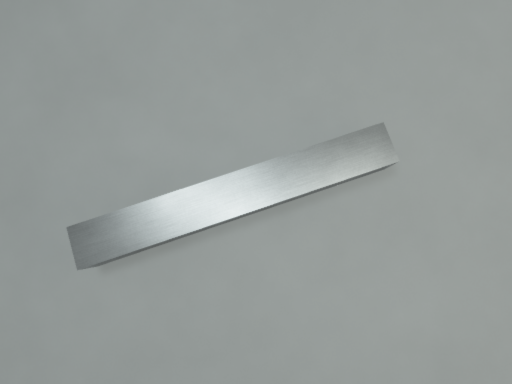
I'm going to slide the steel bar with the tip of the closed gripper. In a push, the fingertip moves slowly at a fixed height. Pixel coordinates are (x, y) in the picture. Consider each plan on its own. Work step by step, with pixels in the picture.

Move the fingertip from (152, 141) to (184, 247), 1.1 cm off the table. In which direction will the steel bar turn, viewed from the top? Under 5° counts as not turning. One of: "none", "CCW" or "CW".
Center of mass: (236, 196)
Looking along the push, its line passes 3.6 cm right of the center of mass.
Pushing on the right turns it counterclockwise.
Answer: CCW

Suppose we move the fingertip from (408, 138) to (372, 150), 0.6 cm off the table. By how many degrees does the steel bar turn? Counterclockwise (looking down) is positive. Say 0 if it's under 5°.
Center of mass: (236, 196)
Looking along the push, its line passes 0.1 cm right of the center of mass.
That leaves almost no lever to turn it.
Answer: 0

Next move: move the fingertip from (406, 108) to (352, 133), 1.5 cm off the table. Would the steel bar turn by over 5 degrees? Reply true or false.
Center of mass: (236, 196)
Looking along the push, its line passes 0.4 cm right of the center of mass.
That leaves almost no lever to turn it.
Answer: false

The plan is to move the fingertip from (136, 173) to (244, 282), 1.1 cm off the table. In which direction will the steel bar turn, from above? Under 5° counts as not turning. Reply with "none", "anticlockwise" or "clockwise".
Center of mass: (236, 196)
Looking along the push, its line passes 3.0 cm right of the center of mass.
Pushing on the right turns it counterclockwise.
Answer: anticlockwise

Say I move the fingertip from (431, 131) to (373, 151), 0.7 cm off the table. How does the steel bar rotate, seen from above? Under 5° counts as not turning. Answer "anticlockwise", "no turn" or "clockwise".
Center of mass: (236, 196)
The line of the push goes through the center of mass.
That leaves almost no lever to turn it.
Answer: no turn

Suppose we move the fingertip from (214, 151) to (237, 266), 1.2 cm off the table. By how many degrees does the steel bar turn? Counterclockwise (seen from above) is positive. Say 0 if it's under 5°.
Center of mass: (236, 196)
Looking along the push, its line passes 0.7 cm right of the center of mass.
Pushing on the right turns it counterclockwise.
Answer: 25

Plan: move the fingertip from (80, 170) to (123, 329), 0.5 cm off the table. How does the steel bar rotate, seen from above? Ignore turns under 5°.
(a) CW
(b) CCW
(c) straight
Center of mass: (236, 196)
Looking along the push, its line passes 8.2 cm right of the center of mass.
Pushing on the right turns it counterclockwise.
Answer: b
